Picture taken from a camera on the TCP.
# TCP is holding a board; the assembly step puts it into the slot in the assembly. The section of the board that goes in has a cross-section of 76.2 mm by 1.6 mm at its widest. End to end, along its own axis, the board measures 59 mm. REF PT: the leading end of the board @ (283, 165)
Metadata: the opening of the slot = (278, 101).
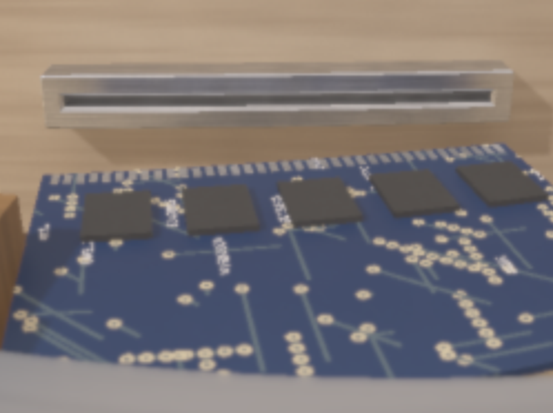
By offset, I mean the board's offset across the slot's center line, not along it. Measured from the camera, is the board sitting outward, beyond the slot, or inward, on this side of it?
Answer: Outward

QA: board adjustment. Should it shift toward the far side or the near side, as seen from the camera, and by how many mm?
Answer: Near side, 6 mm

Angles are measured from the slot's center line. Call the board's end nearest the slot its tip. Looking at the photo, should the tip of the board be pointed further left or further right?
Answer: It should be pointed further right.

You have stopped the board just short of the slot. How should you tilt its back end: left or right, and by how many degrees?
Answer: Left, 8°
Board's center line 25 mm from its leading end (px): (315, 238)
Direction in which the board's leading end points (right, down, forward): [-0.24, -0.25, 0.94]
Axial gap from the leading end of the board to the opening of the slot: 15 mm
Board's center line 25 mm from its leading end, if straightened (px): (290, 241)
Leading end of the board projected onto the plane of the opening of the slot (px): (280, 130)
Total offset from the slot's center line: 6 mm
